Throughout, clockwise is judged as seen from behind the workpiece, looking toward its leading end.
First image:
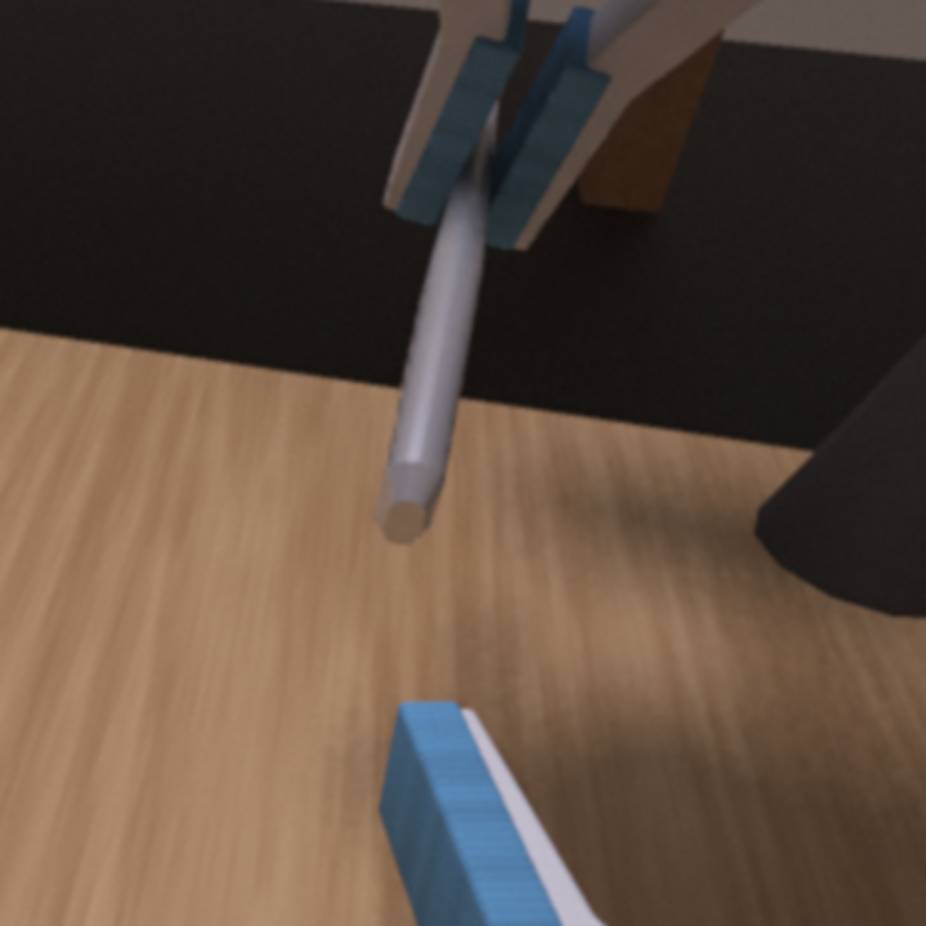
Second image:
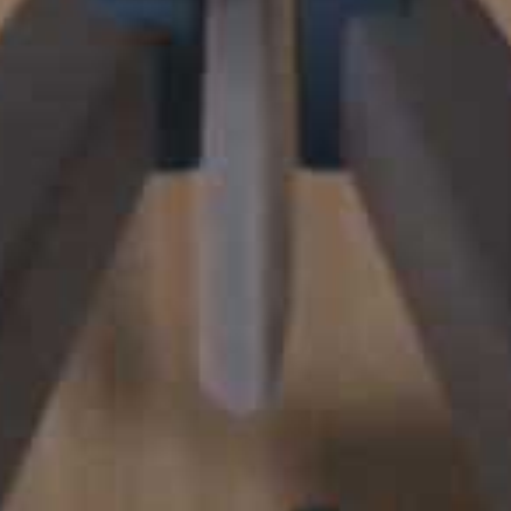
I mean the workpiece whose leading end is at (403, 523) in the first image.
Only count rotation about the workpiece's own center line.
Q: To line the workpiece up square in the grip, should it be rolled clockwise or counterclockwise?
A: Counterclockwise
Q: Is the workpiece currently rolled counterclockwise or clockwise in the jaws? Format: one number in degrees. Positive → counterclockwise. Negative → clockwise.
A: -10
